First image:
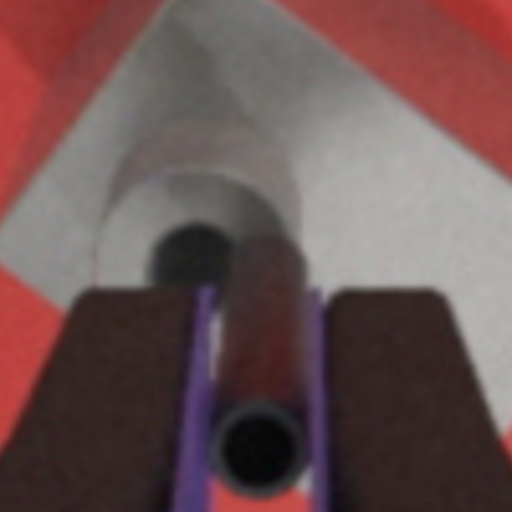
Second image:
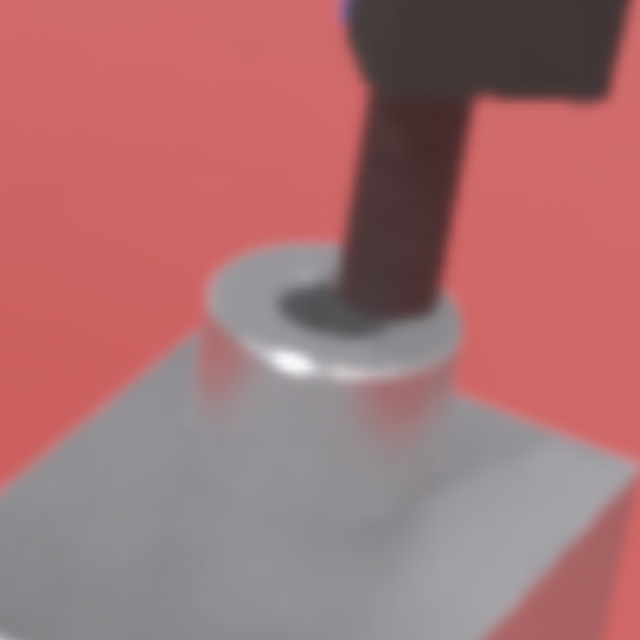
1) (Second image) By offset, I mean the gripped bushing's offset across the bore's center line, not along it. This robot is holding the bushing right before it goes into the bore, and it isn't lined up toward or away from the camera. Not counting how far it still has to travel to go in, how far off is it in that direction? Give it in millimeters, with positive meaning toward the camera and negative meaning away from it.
+5.8 mm

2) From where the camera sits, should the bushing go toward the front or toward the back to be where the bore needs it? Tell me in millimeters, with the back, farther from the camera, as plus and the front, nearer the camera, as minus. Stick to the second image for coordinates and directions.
+5.8 mm

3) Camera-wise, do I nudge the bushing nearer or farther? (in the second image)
farther

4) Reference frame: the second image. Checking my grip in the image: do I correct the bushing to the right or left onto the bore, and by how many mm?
Left, 3.4 mm

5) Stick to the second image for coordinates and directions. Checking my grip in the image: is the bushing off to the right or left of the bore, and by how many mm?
Right, 3.4 mm
